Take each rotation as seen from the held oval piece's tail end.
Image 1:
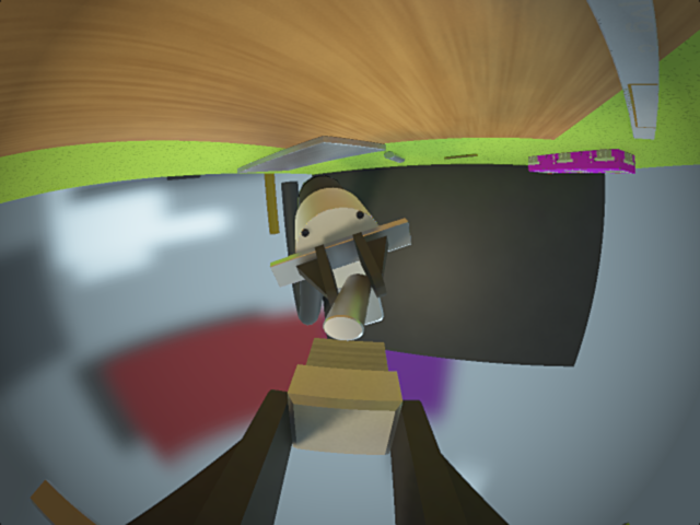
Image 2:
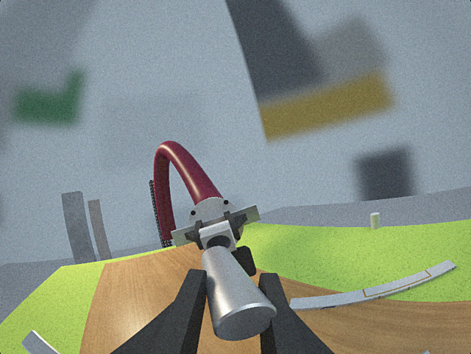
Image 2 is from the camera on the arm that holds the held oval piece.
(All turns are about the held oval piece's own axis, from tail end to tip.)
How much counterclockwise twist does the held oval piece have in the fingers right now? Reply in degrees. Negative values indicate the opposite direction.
20
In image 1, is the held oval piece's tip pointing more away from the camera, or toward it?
Toward
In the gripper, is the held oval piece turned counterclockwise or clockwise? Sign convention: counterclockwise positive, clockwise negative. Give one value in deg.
20
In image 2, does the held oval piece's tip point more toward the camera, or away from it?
Away
